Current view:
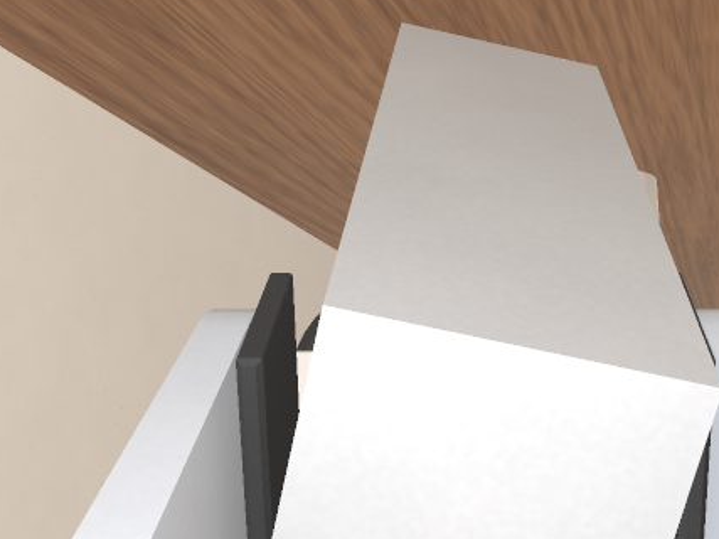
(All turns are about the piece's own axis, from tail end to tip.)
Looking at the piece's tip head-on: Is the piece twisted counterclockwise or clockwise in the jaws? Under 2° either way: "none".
Counterclockwise
